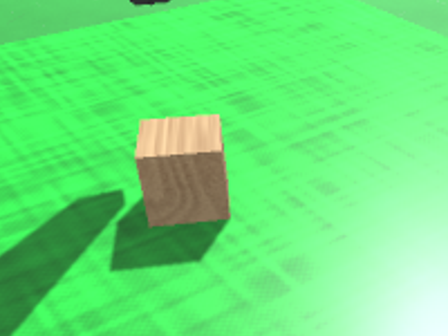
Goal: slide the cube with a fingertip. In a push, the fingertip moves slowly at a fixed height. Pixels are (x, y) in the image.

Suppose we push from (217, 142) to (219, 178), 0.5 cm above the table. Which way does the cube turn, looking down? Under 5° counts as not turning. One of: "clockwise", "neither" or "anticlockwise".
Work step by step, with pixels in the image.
In the image, it goes mostly down.
The center of mass is at (185, 169). Projected to the push's height, it's at (188, 189).
The push's line passes right of the center of mass.
Pushing down, right of the center of mass, turns it clockwise.
Answer: clockwise
